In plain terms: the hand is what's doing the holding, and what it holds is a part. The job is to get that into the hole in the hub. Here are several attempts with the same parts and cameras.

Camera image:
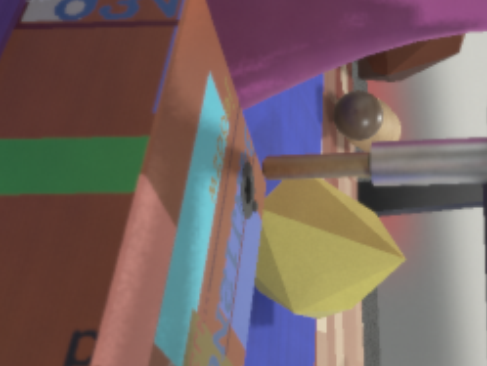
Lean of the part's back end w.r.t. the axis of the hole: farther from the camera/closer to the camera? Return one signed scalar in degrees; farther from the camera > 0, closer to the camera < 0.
-6.5

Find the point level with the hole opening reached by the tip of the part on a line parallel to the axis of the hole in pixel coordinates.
(251, 168)

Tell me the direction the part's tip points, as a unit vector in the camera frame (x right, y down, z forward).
[-0.99, 0.04, 0.14]

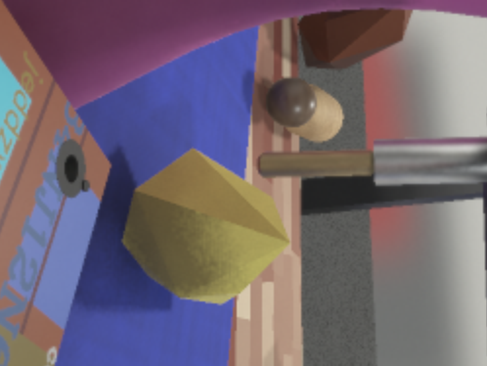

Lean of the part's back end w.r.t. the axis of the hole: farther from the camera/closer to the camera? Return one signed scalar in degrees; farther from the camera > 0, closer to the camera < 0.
0.7

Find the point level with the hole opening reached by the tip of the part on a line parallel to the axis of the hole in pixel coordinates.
(71, 168)

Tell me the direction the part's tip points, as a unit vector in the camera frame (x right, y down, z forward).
[-1.00, 0.03, 0.01]

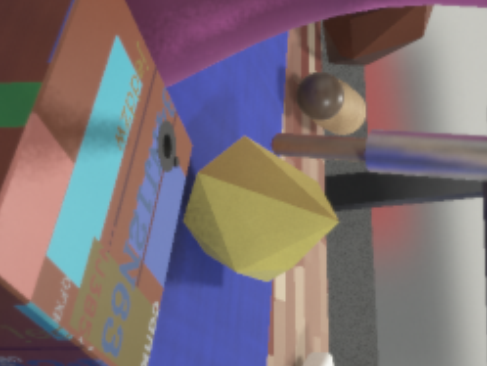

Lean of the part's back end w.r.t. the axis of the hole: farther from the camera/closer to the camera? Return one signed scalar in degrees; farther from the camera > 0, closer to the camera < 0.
-17.0

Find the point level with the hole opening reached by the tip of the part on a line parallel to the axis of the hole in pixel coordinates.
(163, 146)

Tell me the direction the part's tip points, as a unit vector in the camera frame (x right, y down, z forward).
[-0.95, -0.07, 0.31]

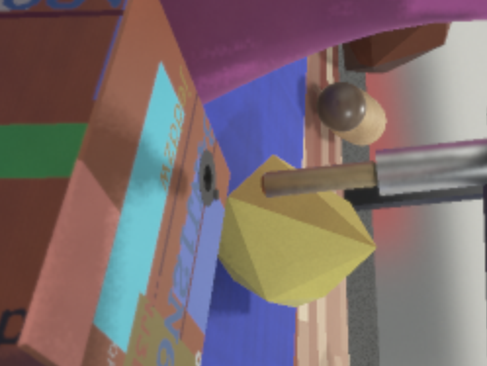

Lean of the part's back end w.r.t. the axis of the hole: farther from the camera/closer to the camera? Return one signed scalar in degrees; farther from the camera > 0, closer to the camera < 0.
0.1

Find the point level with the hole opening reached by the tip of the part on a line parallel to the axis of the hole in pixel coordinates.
(200, 186)

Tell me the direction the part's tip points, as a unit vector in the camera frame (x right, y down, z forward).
[-0.99, 0.11, 0.02]
